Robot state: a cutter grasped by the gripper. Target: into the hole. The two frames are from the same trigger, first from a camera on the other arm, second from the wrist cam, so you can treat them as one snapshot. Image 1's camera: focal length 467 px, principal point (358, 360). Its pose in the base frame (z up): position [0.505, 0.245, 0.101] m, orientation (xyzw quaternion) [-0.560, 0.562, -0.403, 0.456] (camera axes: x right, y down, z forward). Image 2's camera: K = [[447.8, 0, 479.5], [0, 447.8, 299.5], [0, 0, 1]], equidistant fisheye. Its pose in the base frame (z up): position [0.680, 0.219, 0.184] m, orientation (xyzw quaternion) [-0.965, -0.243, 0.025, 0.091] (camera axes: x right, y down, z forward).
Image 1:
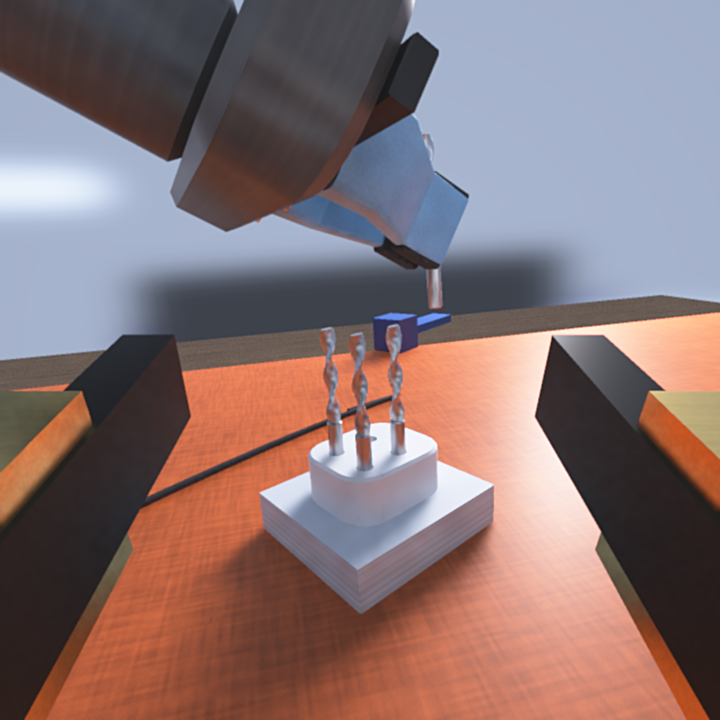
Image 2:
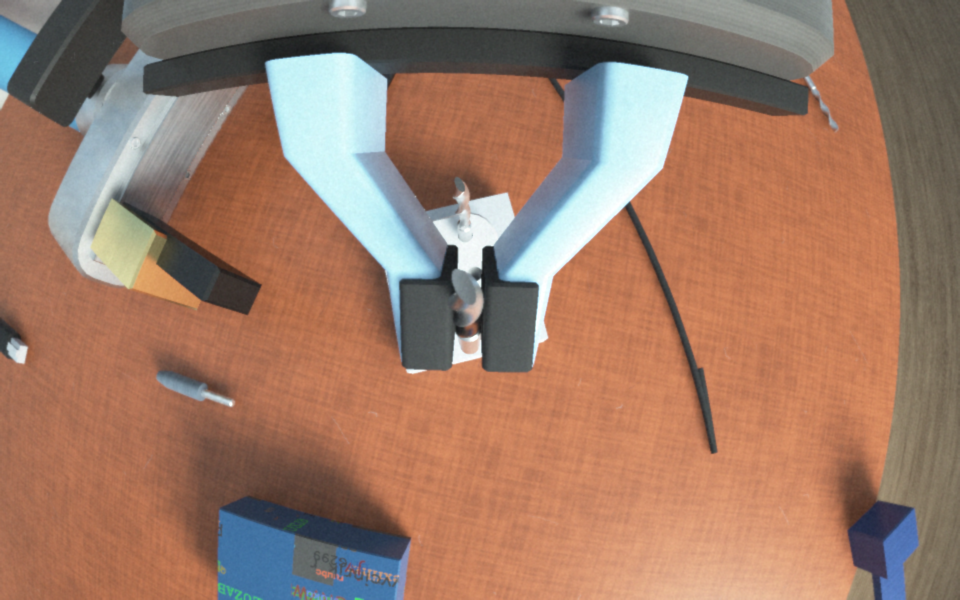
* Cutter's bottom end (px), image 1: (435, 307)
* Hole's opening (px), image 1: (369, 439)
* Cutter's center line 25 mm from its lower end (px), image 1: (431, 235)
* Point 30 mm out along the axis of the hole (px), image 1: (364, 358)
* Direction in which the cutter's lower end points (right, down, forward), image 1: [0.10, 0.96, 0.26]
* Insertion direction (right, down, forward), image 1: [0.06, 0.96, 0.26]
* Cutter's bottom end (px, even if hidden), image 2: (469, 344)
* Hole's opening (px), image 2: (474, 273)
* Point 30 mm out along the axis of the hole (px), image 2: (473, 248)
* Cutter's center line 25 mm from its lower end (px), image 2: (468, 328)
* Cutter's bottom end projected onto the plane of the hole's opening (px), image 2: (473, 356)
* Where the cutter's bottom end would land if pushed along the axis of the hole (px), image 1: (437, 421)

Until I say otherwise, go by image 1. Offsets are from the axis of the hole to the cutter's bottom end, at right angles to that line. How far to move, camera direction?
14.2 mm toward the camera.

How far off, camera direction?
14.2 mm too far from the camera.

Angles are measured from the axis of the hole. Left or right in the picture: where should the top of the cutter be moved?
Right

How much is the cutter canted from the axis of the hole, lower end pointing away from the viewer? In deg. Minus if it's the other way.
0.3

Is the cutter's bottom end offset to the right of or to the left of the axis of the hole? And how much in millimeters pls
Right, 25.3 mm
